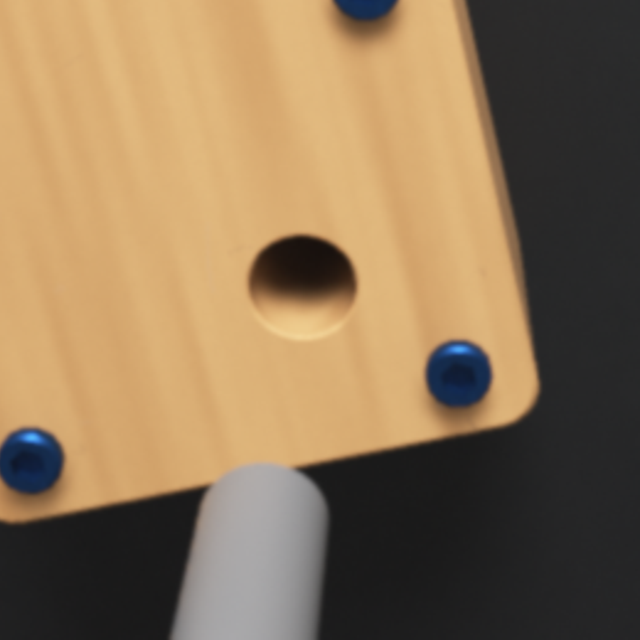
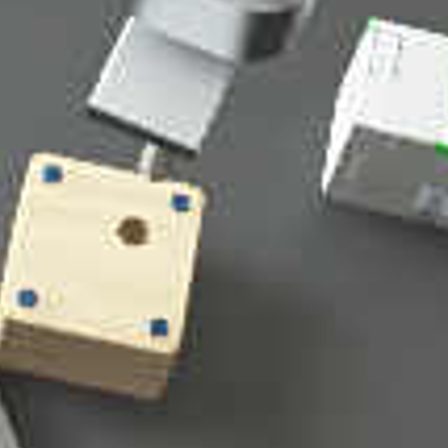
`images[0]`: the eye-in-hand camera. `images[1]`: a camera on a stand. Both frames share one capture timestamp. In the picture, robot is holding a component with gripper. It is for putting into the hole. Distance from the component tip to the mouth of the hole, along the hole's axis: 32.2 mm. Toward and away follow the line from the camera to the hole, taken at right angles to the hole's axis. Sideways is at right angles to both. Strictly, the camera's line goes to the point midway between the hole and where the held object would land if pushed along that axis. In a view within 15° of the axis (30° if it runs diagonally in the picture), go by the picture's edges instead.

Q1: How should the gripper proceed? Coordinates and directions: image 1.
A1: It's lined up and straight, so slide it straight in.
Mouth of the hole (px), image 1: (302,287)
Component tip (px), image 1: (264,520)
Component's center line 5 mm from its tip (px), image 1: (256,570)
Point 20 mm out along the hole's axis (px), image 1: (281,416)
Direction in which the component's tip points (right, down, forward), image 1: [0.00, -0.28, 0.96]
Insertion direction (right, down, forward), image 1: [0.00, -0.28, 0.96]
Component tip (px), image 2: (156,168)
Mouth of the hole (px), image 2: (135,231)
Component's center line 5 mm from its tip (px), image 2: (159,158)
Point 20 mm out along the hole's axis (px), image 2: (148,193)
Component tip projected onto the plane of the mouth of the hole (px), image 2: (135,231)
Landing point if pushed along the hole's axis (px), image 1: (302,287)
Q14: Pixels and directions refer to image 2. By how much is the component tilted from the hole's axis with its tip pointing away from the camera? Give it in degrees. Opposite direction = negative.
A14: 0.0
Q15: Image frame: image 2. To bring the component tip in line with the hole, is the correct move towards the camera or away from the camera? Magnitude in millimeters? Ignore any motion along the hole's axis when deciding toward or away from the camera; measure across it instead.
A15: 0 mm
